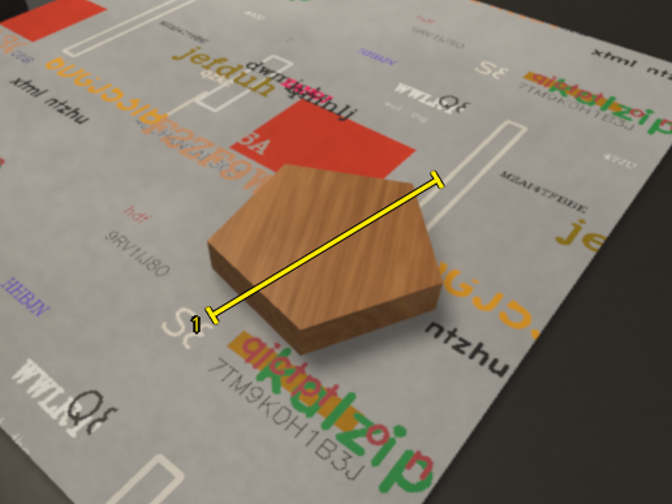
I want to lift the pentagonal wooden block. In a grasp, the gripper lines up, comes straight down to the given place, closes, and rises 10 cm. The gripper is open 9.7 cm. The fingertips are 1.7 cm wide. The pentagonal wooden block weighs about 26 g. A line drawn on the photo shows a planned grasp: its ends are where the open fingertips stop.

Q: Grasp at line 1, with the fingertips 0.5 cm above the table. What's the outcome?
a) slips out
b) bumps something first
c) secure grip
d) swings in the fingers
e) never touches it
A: c
